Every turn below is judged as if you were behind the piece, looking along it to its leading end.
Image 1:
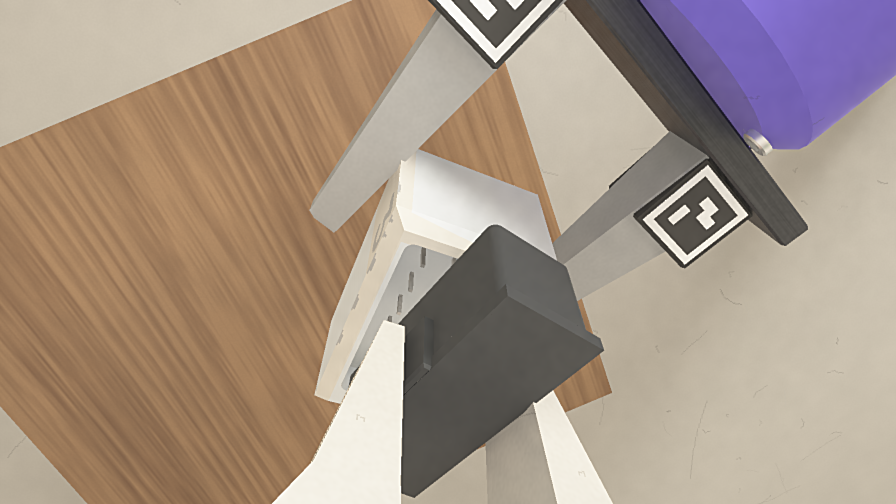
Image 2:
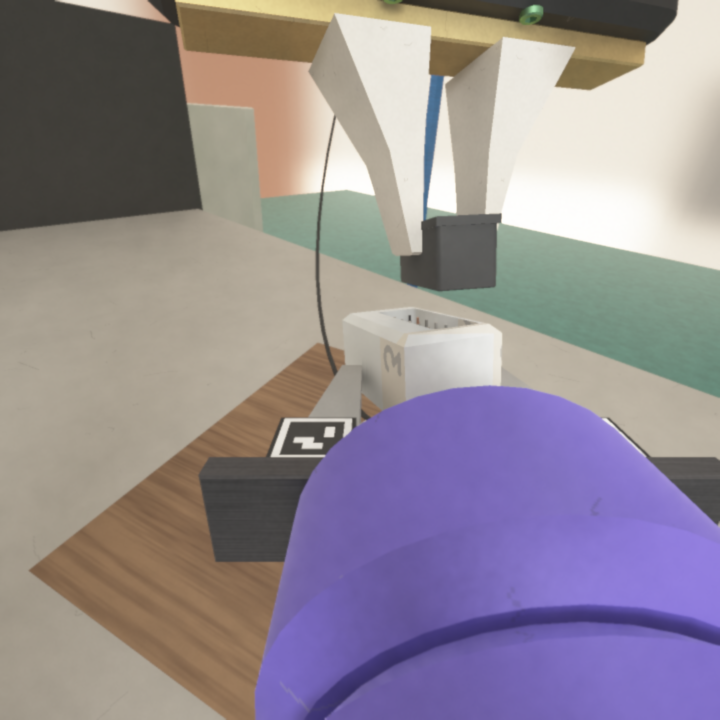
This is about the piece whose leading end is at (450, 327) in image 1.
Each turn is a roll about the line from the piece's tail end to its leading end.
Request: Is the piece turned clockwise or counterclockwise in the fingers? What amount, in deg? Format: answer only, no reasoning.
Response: 12 degrees clockwise
